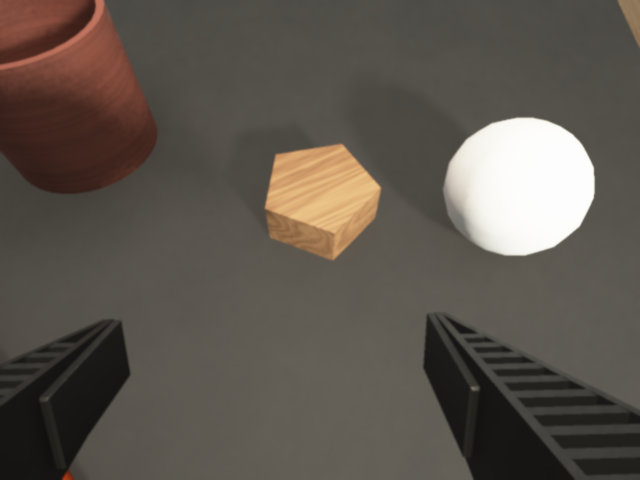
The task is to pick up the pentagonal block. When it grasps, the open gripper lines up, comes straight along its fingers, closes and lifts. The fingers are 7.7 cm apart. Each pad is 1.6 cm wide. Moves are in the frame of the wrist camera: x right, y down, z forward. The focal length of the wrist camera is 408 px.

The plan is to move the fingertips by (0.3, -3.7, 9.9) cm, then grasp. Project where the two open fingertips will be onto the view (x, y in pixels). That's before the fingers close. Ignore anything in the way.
(227, 220) and (380, 217)

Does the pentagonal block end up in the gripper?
Yes.
